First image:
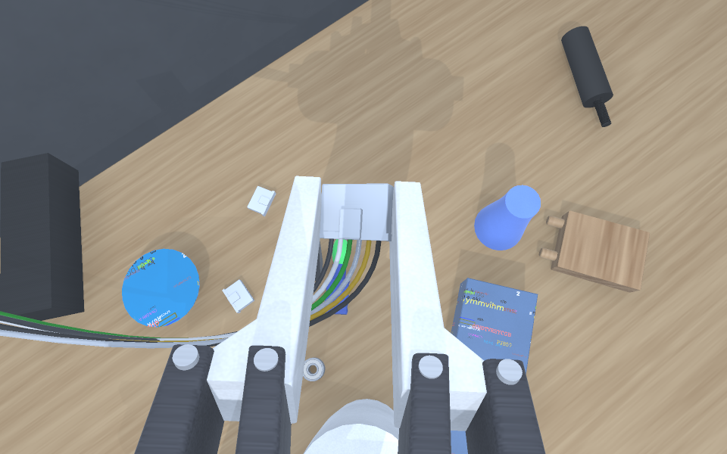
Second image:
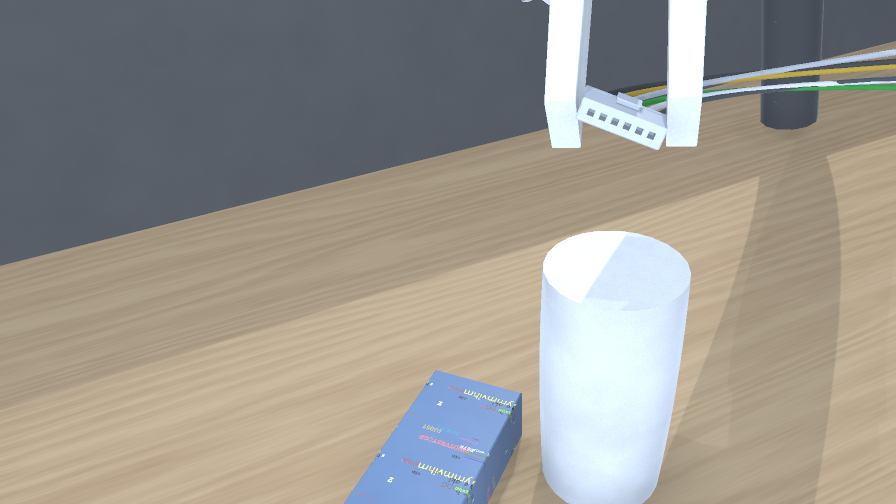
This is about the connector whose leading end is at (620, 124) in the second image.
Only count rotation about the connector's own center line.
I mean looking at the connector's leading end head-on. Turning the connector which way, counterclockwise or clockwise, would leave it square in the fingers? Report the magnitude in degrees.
Counterclockwise, 22°
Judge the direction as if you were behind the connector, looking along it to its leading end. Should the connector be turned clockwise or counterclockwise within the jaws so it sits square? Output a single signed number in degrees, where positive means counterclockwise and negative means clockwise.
-22
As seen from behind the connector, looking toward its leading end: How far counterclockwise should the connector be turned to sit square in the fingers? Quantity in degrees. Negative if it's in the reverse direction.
-22
